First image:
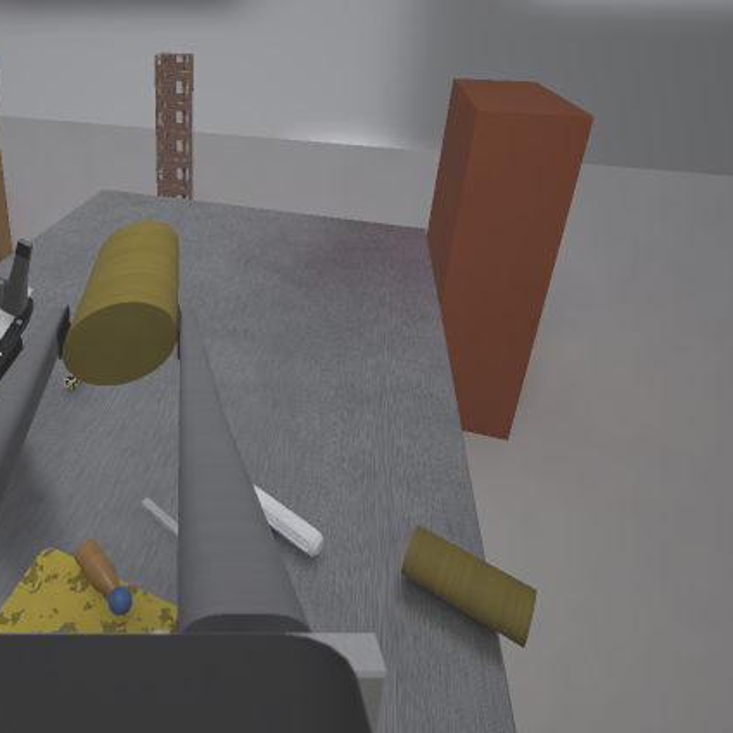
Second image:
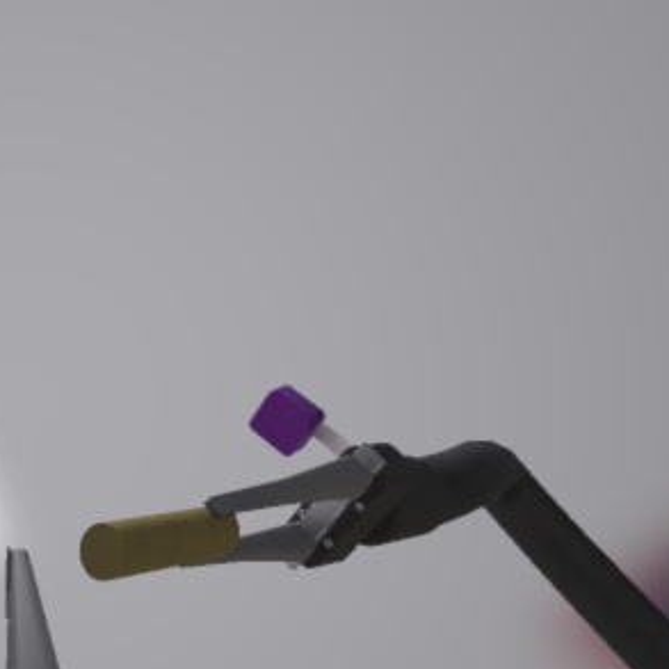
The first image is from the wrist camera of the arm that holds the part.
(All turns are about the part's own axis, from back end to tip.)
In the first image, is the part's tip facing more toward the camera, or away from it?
away

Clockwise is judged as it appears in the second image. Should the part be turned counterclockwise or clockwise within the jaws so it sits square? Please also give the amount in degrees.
counterclockwise, 26 degrees
